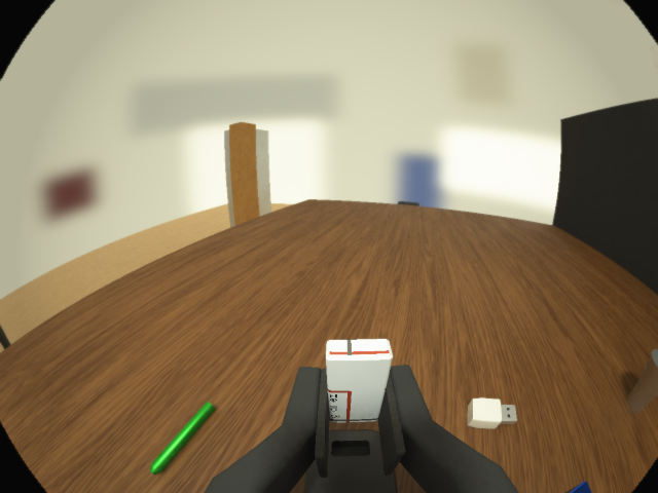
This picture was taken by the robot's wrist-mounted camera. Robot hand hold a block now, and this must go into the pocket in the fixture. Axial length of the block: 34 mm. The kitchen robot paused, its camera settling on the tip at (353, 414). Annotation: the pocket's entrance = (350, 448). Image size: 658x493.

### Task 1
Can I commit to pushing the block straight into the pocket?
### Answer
Yes. It's lined up and straight, so push it straight in.
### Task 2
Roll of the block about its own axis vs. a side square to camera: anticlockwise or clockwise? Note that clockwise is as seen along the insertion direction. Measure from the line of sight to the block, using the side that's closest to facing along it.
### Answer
anticlockwise
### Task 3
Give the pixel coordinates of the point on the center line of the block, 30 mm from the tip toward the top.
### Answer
(358, 357)
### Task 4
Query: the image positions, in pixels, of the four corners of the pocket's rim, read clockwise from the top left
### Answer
(331, 440), (369, 440), (370, 455), (331, 456)
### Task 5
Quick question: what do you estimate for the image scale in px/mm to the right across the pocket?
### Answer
2.3
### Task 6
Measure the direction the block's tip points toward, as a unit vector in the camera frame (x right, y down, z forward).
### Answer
[0.00, 0.93, 0.35]
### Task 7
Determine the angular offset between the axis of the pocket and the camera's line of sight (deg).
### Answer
21°
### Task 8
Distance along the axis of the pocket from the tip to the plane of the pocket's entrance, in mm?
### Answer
34.1 mm
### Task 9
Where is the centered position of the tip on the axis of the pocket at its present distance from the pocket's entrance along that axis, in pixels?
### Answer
(354, 414)
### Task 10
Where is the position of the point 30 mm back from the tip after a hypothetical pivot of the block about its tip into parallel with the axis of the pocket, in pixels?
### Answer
(358, 357)
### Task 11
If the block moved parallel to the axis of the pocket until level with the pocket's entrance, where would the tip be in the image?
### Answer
(350, 448)
